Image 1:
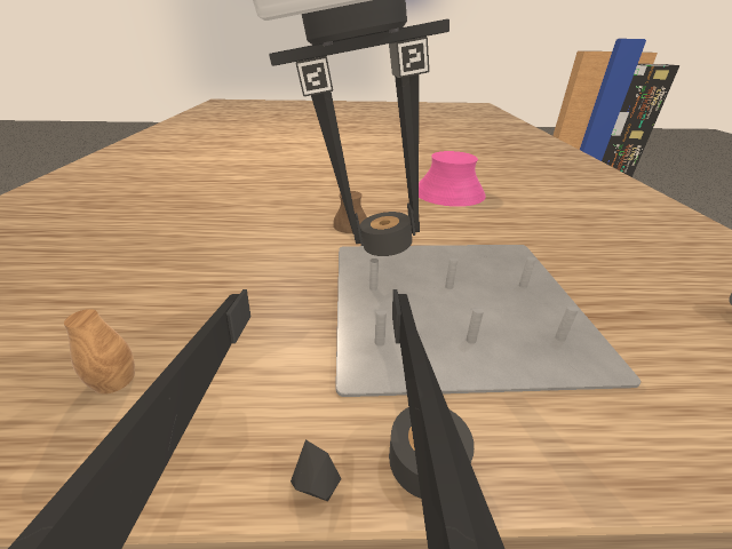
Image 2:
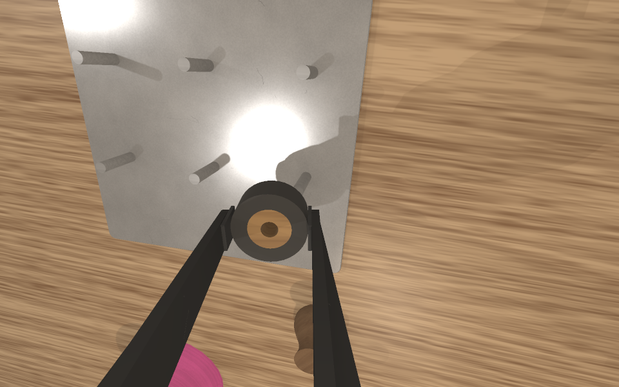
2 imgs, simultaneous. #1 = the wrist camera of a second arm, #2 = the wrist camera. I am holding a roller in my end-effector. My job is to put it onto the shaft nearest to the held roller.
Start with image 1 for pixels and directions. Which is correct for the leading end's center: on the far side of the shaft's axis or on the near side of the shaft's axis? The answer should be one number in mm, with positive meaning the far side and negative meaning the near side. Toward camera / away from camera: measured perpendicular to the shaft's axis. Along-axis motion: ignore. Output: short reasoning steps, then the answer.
Image 1: leading end at [388, 244], shaft at [374, 260]
Image 2: leading end at [273, 212], shaft at [297, 191]
Let g be the gap along the axis, d the offset away from image 1's camera, and s the offset to the right in image 1
s ≈ 9.5 mm
In image 1 it looks 12.5 mm out along the axis: 0.85 g + 0.52 d - 0.01 s = 12.5
In image 2 it looks 15.6 mm out along the axis: 0.42 g + 0.86 d + 0.3 s = 15.6
Solving: g = 8.2 mm, d = 10.8 mm
=> 10.8
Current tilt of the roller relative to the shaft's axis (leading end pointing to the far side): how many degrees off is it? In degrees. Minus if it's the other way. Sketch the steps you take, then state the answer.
If it were straight, the roller would be seen about 61° from end-on
It's seen about 62° from end-on
Its back end leans 62 - 61 = 1° to the far side, so its leading end points to the near side
=> -1
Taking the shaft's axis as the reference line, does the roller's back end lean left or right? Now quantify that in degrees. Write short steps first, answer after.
Leading end at [388, 244]
10 mm back along its center line: [386, 232]
If it were straight, that would be at [388, 232]
The difference has a component of 2.4 px left
At about 1.37 px/mm, that's 2.4 / 1.37 = 1.8 mm
Its back end leans asin(1.8 / 10) = 10° that way, so its leading end points right
=> left, 10°
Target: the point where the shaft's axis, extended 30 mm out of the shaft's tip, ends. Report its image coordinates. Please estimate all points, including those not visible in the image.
[375, 223]
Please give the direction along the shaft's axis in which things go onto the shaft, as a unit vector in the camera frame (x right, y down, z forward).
[-0.02, 0.83, 0.55]
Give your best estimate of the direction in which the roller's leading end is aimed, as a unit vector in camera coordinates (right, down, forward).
[0.16, 0.83, 0.54]
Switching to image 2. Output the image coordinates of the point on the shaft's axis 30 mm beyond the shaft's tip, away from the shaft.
[282, 216]
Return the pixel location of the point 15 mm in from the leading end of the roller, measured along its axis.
[270, 226]
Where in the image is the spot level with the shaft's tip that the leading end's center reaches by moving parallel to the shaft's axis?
[277, 206]
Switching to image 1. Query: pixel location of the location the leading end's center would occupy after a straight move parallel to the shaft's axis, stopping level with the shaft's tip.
[387, 253]
